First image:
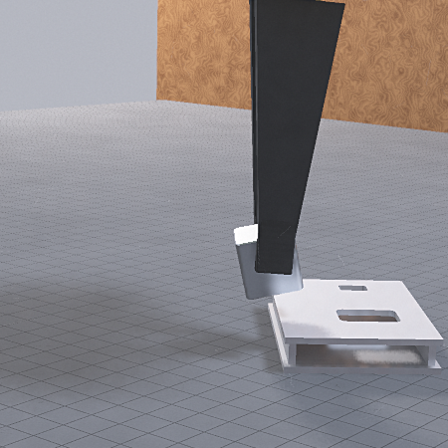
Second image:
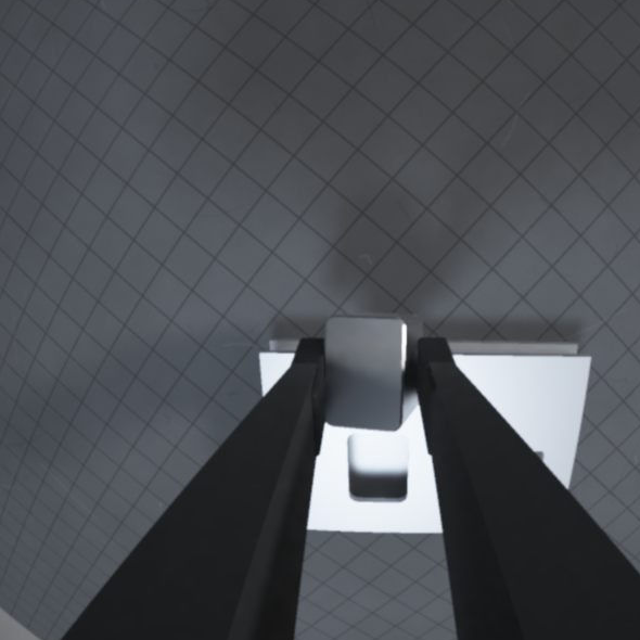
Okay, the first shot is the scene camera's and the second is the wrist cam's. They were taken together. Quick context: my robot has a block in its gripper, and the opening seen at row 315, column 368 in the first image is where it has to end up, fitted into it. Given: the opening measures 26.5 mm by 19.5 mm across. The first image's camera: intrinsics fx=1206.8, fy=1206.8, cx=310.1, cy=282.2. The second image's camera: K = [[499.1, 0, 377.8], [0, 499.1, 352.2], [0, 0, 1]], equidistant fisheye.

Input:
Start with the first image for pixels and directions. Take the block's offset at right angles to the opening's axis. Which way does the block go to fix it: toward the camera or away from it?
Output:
Away from the camera, 2 mm.
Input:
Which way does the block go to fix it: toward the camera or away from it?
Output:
Away from the camera, 2 mm.
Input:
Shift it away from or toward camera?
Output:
Away
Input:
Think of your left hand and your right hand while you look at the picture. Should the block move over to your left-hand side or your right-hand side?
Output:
It should move over to the right-hand side.
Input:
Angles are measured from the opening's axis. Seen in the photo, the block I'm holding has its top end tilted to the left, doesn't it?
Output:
Yes
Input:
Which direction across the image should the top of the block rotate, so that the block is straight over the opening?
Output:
Right
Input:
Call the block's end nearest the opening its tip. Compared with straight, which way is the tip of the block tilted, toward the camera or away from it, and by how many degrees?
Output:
Away from the camera, 13°
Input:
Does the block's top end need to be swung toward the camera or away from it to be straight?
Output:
The top end needs to be swung away from the camera.
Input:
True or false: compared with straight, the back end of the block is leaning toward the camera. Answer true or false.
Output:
true
